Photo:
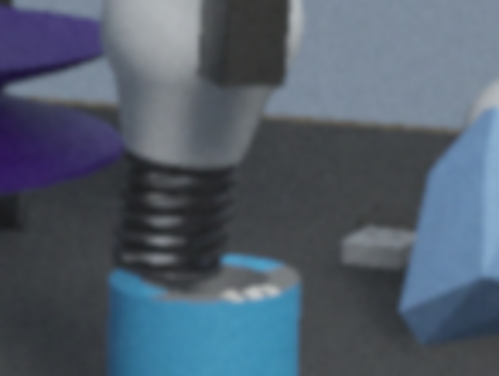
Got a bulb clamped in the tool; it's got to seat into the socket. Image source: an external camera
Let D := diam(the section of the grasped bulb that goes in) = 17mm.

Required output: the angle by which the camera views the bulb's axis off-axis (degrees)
72

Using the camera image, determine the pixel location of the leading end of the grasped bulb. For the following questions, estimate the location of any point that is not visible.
[166, 265]

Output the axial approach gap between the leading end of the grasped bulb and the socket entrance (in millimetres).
2.0

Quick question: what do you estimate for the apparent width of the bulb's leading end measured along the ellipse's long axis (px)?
108

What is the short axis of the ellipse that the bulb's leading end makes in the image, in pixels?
34

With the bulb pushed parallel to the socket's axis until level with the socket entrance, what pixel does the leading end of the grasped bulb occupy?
[166, 279]

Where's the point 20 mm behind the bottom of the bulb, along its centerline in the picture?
[186, 128]

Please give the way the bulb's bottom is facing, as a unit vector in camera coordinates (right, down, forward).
[-0.15, 0.99, 0.05]

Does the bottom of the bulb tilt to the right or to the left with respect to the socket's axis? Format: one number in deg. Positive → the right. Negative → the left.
-7

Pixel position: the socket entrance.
[204, 277]

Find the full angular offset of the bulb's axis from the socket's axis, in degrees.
8
